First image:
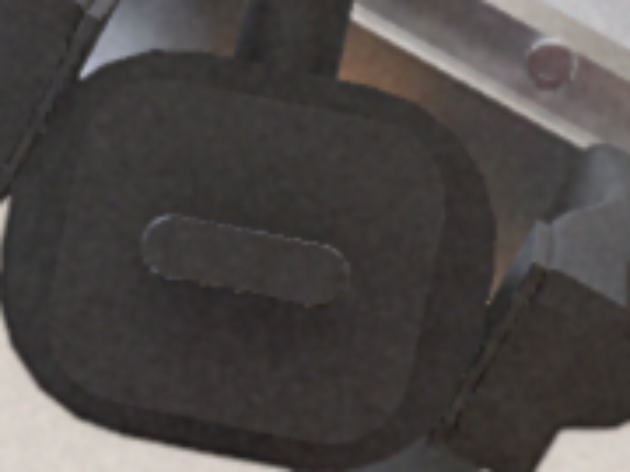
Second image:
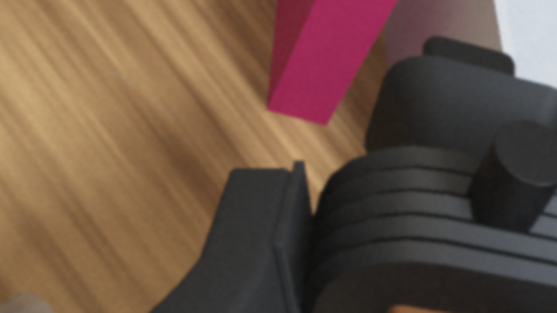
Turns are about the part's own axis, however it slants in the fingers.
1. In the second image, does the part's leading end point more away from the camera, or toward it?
away

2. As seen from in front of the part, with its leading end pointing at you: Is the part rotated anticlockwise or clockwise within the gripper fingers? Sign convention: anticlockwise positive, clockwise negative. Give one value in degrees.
17

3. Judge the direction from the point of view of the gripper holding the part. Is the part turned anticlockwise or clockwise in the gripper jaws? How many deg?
17 degrees clockwise

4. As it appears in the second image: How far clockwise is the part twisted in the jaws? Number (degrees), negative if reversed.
17

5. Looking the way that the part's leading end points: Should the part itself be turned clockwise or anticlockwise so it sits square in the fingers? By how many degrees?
17 degrees anticlockwise
